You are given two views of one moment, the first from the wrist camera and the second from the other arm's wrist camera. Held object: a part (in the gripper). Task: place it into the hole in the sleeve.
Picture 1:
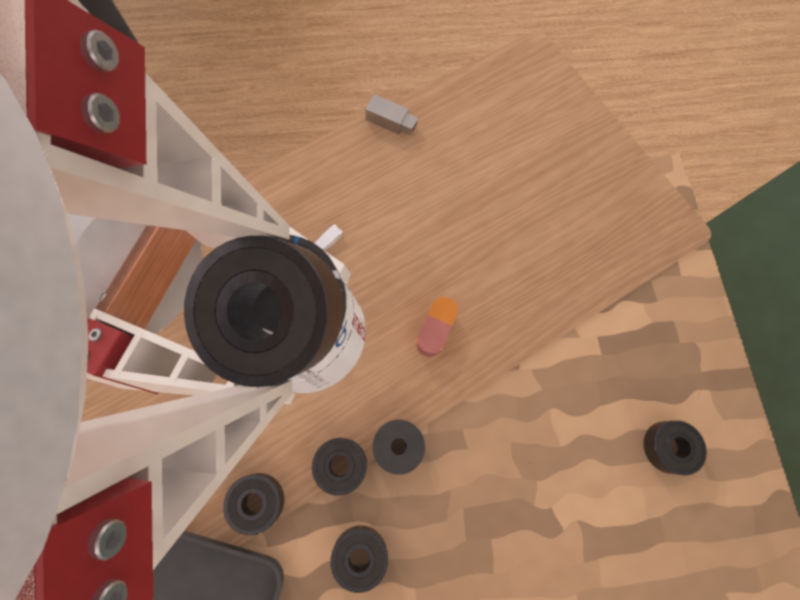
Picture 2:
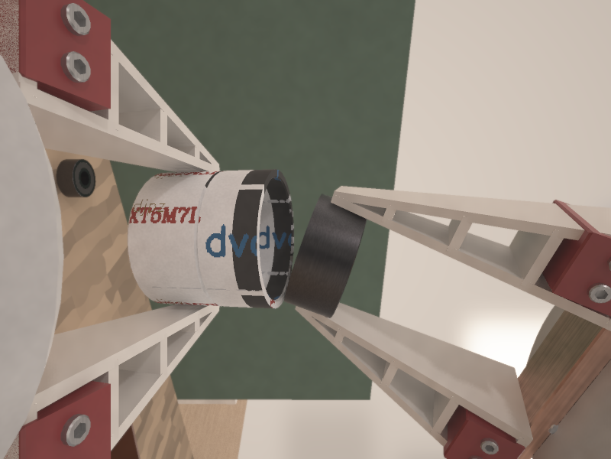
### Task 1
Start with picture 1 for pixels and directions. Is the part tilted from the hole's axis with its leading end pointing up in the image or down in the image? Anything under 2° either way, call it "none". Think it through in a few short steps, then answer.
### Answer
Leading end at (278, 309)
10 mm back along its center line: (263, 310)
If it were straight, that would be at (264, 297)
The difference has a component of 12.3 px down in the image
At about 3.55 px/mm, that's 12.3 / 3.55 = 3.5 mm
Its rear end leans asin(3.5 / 10) = 20° that way, so its leading end points up in the image
So: Up

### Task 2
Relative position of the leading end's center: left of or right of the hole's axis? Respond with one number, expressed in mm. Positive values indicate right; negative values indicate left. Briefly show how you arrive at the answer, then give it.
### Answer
Leading end at (278, 309), hole at (269, 299)
Gap along the axis ≈ 6.8 mm
Pushed straight in, it lands at (286, 316)
Its miss has a component of 17.9 px right
Scale that way ≈ 3.19 px/mm
Offset = 17.9 / 3.19 = 5.6 mm
So: 5.6

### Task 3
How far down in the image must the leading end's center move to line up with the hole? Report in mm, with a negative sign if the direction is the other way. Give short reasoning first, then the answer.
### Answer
Leading end at (278, 309), hole at (269, 299)
Gap along the axis ≈ 6.8 mm
Pushed straight in, it lands at (286, 316)
Its miss has a component of 18.2 px down in the image
Scale that way ≈ 3.14 px/mm
Offset = 18.2 / 3.14 = 5.8 mm
So: -5.8

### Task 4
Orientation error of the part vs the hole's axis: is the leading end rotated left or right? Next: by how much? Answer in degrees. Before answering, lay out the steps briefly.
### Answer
Leading end at (278, 309)
10 mm back along its center line: (263, 310)
If it were straight, that would be at (264, 297)
The difference has a component of 0.7 px left
At about 3.6 px/mm, that's 0.7 / 3.6 = 0.2 mm
Its rear end leans asin(0.2 / 10) = 1° that way, so its leading end points right
So: 1° right
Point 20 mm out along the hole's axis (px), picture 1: (242, 274)
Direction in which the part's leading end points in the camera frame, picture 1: [0.13, -0.01, 0.99]
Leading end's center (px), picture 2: (303, 247)
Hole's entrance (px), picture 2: (278, 238)
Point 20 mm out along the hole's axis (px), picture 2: (339, 238)
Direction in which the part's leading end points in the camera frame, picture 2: [-0.94, -0.33, 0.07]
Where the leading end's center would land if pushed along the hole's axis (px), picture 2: (284, 247)
